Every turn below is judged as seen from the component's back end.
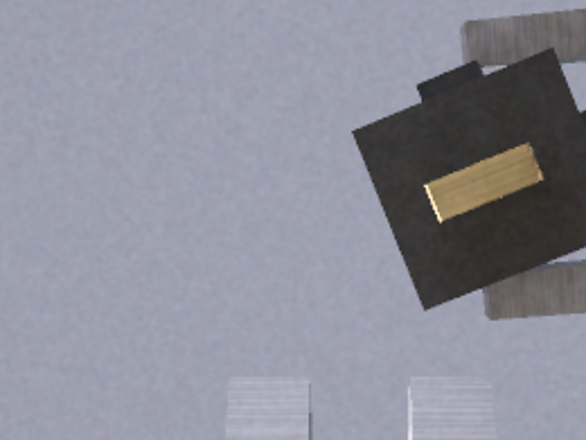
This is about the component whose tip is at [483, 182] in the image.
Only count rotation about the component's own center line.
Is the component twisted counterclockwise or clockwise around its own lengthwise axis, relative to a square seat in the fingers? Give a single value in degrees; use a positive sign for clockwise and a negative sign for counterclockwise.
17
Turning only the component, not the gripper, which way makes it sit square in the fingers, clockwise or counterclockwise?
Counterclockwise
